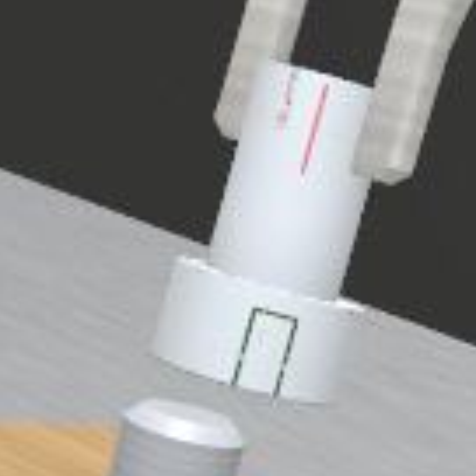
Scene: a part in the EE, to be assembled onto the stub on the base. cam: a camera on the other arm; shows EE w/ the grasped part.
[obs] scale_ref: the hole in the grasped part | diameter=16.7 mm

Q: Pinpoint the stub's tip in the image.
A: [188, 412]
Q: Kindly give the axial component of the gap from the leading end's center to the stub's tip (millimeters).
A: 3.8 mm
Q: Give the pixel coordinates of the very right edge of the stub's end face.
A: [233, 424]
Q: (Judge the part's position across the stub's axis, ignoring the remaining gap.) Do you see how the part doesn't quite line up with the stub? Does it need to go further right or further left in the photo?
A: It needs to go further left.
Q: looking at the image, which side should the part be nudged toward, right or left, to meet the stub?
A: left
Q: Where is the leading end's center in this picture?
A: [244, 378]
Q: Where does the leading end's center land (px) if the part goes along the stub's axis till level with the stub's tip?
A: [237, 406]
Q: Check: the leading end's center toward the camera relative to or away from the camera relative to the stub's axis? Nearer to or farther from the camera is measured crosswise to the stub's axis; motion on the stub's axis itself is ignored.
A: away
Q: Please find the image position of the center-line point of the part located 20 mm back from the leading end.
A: [285, 232]
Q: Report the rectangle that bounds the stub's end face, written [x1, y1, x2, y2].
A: [144, 399, 233, 427]
